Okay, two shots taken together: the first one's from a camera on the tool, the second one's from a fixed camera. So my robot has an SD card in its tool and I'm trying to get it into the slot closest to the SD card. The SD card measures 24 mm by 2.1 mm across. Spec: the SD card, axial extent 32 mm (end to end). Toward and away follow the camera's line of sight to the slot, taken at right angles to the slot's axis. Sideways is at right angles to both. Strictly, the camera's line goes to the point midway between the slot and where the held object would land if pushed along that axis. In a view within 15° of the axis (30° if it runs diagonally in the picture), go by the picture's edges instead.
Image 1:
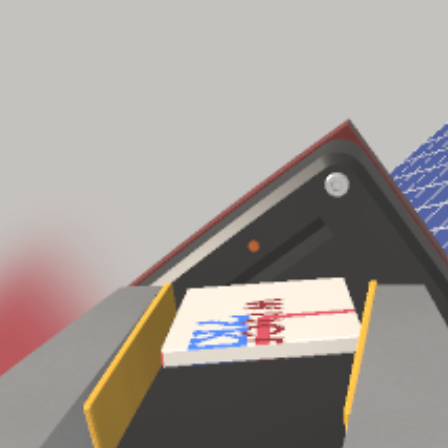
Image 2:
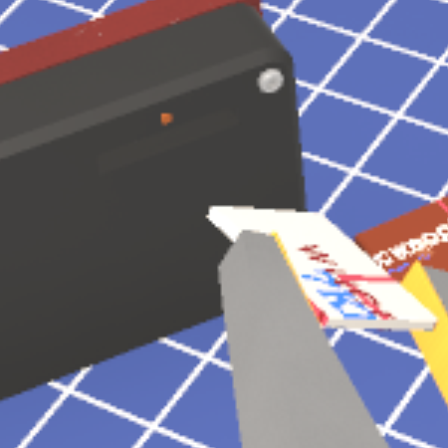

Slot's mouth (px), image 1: (270, 266)
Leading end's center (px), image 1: (266, 289)
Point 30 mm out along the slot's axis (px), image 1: (247, 330)
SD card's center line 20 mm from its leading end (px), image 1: (264, 324)
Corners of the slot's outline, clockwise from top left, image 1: (210, 296), (319, 216), (334, 235), (224, 314)
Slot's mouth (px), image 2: (168, 139)
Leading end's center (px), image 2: (264, 214)
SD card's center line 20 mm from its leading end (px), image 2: (336, 281)
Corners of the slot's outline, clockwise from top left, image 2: (96, 155), (237, 104), (239, 123), (99, 175)
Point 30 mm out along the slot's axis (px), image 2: (241, 249)
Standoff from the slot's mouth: 27.3 mm
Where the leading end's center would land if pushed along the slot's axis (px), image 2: (196, 115)
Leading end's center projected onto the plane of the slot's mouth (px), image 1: (284, 237)
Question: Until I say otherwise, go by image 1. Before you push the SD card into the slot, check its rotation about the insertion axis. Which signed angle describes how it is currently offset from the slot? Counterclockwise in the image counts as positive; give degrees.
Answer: -34°
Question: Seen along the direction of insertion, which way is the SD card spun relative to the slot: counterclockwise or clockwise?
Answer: It's spun clockwise.
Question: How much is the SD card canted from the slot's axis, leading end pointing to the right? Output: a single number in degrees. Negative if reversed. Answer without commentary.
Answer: -4
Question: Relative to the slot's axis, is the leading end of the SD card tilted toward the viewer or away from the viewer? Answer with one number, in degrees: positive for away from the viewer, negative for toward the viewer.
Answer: 9
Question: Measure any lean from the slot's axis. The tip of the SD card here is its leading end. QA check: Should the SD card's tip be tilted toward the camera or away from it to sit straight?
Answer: The tip should be tilted 9° toward the camera.
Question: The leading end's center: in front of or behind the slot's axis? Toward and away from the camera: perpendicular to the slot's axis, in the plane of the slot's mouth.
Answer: In front
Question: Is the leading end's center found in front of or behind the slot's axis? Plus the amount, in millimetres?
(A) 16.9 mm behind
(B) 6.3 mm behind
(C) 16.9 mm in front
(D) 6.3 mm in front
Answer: D
